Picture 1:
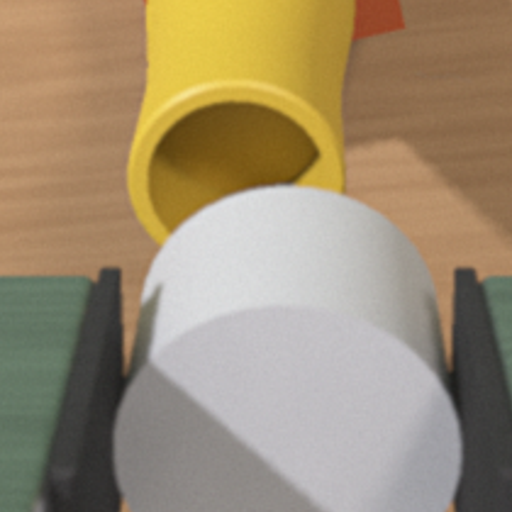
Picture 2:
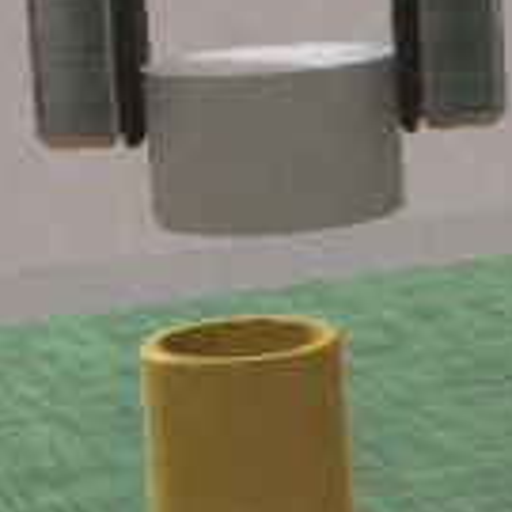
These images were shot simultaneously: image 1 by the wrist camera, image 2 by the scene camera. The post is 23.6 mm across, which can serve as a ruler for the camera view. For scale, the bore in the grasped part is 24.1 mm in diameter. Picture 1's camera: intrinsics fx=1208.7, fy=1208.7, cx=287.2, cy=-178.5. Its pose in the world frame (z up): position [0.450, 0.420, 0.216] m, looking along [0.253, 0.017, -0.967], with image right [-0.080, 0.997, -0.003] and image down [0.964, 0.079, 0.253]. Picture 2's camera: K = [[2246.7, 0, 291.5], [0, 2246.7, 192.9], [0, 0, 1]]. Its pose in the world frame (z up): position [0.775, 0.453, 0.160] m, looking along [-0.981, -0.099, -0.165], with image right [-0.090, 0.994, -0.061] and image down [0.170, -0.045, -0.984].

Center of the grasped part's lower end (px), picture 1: (289, 317)
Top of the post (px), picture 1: (236, 182)
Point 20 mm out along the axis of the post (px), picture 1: (227, 300)
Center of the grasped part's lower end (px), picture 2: (279, 212)
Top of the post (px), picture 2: (239, 338)
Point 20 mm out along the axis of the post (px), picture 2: (228, 169)
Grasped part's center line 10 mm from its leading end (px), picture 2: (273, 125)
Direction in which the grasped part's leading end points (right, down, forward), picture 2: [0.07, 0.98, 0.16]
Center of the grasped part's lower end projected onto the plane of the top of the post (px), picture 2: (288, 345)
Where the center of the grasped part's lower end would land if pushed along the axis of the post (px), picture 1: (289, 224)
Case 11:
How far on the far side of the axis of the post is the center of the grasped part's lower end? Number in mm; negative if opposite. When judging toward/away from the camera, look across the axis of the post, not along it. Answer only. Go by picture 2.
-5
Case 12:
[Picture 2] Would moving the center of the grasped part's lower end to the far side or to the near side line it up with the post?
Far side
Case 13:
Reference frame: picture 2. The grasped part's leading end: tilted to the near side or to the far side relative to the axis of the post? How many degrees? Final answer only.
0°
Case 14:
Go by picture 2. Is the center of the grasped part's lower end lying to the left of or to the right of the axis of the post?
Right
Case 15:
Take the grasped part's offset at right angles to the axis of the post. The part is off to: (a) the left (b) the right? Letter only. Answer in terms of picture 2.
b
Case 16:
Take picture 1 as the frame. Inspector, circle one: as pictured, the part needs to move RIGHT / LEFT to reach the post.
Left
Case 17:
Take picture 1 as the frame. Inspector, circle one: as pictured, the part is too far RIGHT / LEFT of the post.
Right
